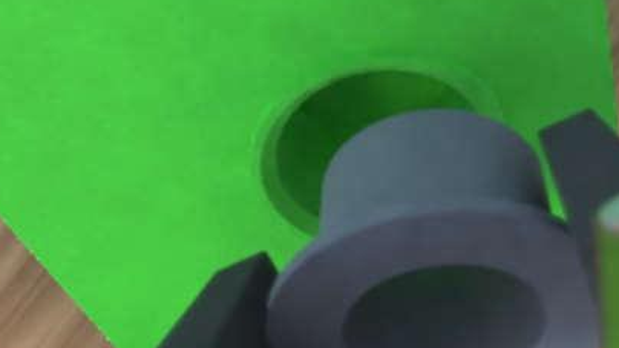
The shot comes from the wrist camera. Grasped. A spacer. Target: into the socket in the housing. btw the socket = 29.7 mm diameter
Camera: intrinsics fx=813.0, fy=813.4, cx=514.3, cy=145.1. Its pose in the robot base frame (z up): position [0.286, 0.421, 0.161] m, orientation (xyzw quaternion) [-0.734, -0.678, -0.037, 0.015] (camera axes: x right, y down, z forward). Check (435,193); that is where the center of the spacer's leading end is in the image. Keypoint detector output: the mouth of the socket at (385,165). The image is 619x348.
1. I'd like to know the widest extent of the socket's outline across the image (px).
213
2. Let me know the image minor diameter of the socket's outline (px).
158
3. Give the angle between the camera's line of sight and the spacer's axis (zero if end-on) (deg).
46.0
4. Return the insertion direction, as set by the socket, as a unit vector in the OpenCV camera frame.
[-0.23, -0.63, 0.74]
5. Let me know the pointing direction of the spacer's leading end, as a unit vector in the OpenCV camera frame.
[-0.13, -0.67, 0.73]
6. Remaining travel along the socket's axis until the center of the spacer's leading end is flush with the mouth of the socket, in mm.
9.4 mm
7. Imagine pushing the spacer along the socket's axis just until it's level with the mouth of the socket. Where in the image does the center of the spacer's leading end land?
(424,147)
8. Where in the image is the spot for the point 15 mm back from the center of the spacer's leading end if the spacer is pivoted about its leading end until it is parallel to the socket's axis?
(455,279)
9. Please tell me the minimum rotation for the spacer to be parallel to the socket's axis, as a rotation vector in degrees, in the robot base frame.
[-4, -2, 4]
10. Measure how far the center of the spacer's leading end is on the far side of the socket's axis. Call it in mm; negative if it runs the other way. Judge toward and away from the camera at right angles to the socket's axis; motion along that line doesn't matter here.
-1.8
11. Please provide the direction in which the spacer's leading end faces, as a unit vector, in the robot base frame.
[-0.66, -0.02, -0.75]
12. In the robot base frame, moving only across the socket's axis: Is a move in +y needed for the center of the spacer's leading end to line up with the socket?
no
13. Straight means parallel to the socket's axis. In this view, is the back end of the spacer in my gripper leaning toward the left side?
Yes
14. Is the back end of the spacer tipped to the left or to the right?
left
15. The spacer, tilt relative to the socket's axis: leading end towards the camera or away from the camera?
towards
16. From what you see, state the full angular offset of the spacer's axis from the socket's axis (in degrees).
6.2
